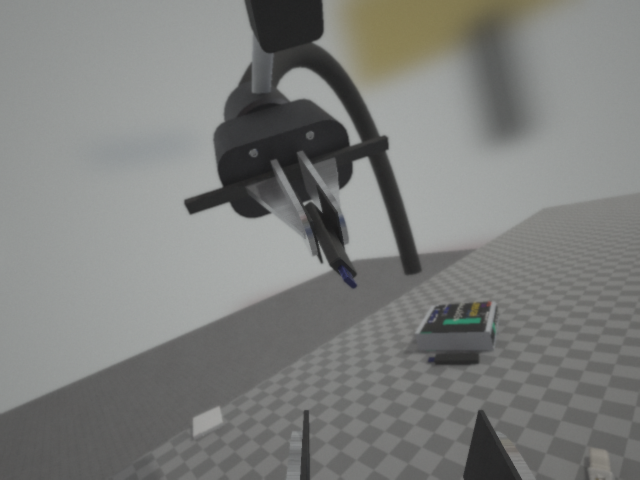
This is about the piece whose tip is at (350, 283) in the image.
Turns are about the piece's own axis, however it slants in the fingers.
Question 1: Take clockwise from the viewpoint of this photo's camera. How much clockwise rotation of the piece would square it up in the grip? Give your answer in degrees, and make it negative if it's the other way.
24.3
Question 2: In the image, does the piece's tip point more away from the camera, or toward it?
Toward
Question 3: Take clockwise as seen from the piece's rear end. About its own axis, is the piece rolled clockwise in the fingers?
Yes
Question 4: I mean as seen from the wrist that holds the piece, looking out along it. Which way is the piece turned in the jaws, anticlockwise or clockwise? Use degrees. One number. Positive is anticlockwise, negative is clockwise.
-24.3
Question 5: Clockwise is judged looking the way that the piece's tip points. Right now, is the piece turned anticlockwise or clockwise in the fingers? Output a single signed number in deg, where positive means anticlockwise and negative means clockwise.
-24.3
